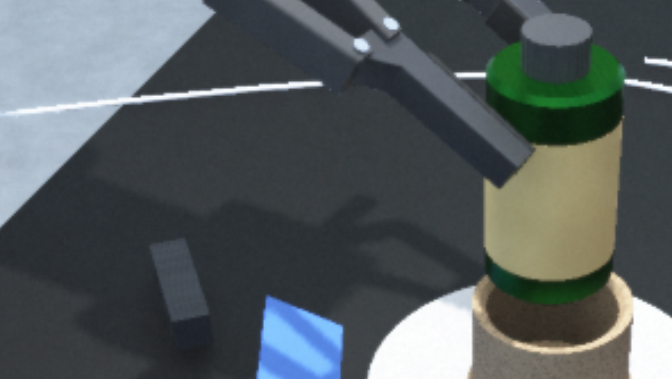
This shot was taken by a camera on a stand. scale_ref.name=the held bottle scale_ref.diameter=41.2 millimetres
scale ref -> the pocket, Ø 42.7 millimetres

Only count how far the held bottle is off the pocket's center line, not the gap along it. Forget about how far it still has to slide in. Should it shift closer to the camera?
Yes

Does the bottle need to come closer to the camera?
Yes.

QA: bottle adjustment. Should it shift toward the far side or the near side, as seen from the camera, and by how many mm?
Near side, 9.7 mm

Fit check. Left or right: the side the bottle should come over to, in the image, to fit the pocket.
Right
